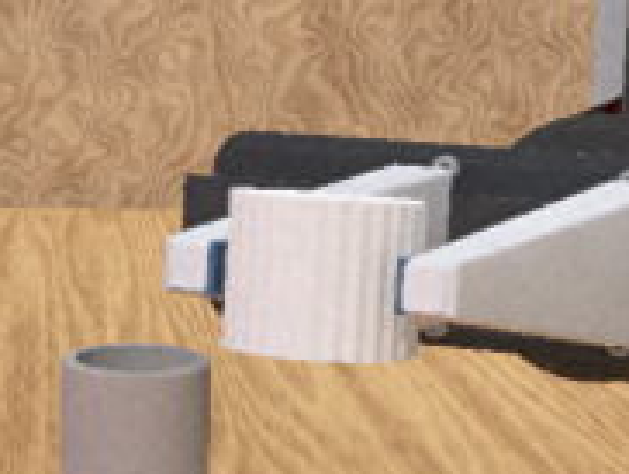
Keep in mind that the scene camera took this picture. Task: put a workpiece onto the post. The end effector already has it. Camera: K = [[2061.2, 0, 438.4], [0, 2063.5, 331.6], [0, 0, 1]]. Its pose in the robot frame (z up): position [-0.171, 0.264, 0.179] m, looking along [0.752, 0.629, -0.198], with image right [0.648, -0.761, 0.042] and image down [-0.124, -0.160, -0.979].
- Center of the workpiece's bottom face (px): [319, 350]
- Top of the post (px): [136, 357]
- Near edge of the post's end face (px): [133, 374]
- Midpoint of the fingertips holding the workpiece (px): [303, 277]
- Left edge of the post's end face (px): [61, 356]
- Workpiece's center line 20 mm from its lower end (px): [329, 200]
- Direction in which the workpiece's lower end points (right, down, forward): [-0.07, 0.99, 0.09]
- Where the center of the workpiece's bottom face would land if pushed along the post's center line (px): [319, 361]
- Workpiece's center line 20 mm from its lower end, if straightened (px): [324, 201]

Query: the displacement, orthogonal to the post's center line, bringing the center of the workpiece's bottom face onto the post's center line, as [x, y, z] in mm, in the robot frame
[-17.3, 16.9, 0.0]

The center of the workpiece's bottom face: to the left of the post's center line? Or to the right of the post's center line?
Right

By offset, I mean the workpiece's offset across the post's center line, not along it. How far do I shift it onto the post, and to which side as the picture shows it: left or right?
24 mm to the left

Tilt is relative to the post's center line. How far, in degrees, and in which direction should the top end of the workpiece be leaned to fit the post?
2° to the left

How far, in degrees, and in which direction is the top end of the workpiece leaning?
2° to the right

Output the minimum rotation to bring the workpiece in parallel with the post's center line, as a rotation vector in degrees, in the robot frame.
[3, -5, 0]

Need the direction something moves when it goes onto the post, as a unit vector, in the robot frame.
[0.00, 0.00, -1.00]

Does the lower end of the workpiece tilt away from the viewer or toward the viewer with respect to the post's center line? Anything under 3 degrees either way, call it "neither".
Toward

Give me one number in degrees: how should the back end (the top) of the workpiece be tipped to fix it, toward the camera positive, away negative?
+6°
